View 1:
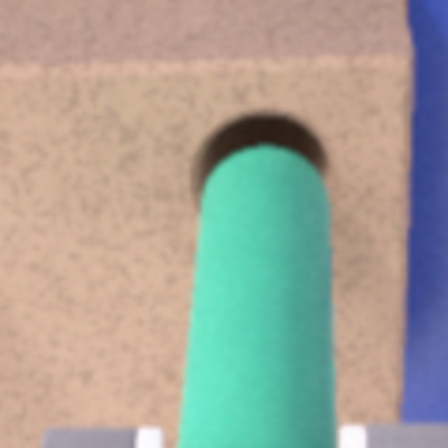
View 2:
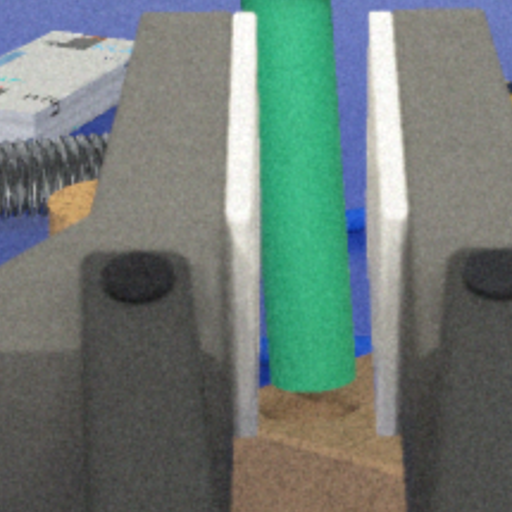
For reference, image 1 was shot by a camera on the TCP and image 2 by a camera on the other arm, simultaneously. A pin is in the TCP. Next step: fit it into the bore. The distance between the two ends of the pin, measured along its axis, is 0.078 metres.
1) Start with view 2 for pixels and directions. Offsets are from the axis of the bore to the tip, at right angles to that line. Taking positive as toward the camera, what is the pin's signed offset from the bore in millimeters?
-0.8 mm
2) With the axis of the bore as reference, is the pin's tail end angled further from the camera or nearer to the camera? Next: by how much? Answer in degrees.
nearer, 3°
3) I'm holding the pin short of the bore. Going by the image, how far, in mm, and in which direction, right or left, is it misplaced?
0.9 mm, right
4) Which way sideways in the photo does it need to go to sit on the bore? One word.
left
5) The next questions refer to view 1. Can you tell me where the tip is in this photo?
(265, 209)
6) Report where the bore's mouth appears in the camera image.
(264, 180)
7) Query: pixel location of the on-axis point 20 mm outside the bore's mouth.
(268, 266)
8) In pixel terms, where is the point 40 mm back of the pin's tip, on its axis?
(259, 391)
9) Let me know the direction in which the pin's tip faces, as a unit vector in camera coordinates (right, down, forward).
[0.04, -0.58, 0.81]
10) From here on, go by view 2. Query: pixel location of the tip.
(313, 377)
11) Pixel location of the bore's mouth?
(309, 406)
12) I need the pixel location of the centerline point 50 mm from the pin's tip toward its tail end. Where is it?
(290, 65)
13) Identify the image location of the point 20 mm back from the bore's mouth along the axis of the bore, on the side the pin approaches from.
(301, 283)
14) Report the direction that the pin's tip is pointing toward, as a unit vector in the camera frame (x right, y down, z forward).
[0.08, 0.97, 0.24]
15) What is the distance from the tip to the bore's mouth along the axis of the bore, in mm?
4.4 mm
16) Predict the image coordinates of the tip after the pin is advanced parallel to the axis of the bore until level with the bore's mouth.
(315, 404)
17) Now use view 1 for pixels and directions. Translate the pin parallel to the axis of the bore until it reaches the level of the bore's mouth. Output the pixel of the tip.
(264, 191)
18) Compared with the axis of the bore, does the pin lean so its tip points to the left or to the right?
right
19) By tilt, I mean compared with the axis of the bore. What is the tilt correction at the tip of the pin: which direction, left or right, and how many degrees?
Left, 2°
